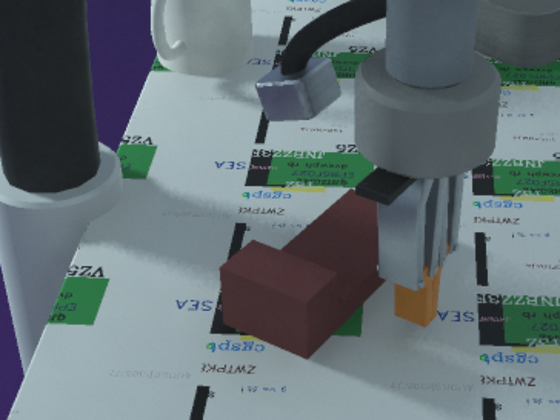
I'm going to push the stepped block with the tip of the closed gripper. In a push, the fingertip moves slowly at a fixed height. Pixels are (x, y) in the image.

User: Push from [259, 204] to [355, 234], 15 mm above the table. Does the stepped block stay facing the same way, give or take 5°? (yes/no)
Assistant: no
